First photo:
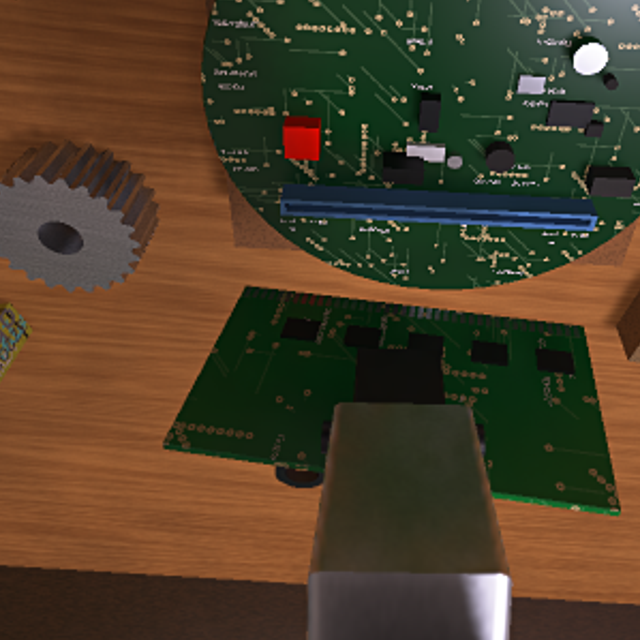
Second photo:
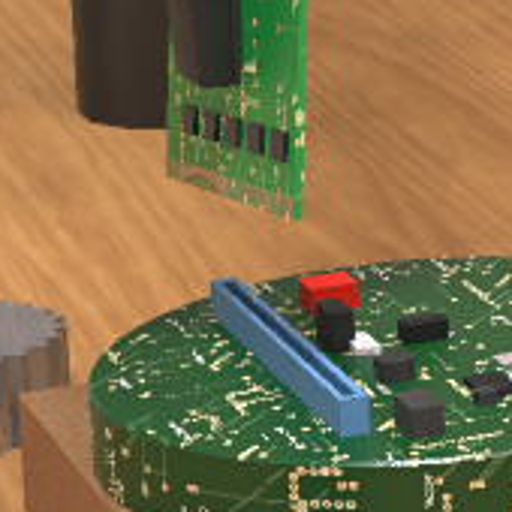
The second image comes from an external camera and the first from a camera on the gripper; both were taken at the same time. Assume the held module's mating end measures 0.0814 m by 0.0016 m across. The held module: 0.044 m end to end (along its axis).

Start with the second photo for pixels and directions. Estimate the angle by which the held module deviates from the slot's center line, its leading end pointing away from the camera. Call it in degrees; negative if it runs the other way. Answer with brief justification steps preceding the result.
If it were straight, the held module would be seen about 75° from end-on
It's seen about 84° from end-on
Its back end leans 84 - 75 = 9° further from the camera, so its leading end points nearer to the camera
Answer: -9
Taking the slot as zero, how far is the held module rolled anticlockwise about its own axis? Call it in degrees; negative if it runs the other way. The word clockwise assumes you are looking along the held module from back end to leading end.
+1
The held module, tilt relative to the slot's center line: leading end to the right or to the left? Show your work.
Leading end at (230, 197)
20 mm back along its center line: (233, 91)
If it were straight, that would be at (225, 94)
The difference has a component of 8.0 px to the right
At about 5.37 px/mm, that's 8.0 / 5.37 = 1.5 mm
Its back end leans asin(1.5 / 20) = 4° that way, so its leading end points to the left
Answer: left
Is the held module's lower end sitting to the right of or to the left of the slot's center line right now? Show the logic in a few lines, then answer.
Leading end at (230, 197), slot at (285, 334)
Gap along the axis ≈ 26.0 mm
Pushed straight in, it lands at (237, 330)
Its miss has a component of 47.6 px to the left
Scale that way ≈ 5.35 px/mm
Offset = 47.6 / 5.35 = 8.9 mm
Answer: left
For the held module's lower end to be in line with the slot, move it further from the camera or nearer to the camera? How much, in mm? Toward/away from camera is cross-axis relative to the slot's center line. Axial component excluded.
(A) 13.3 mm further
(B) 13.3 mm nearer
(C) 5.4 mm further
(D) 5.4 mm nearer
D
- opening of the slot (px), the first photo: (439, 215)
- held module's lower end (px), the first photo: (410, 307)
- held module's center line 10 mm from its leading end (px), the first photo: (405, 337)
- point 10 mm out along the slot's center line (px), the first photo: (440, 241)
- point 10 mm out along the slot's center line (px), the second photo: (282, 283)
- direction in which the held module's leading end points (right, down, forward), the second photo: [-0.02, 1.00, -0.04]
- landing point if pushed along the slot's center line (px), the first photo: (409, 233)
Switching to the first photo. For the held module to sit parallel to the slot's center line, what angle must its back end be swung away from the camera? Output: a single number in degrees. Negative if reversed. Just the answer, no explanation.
+7
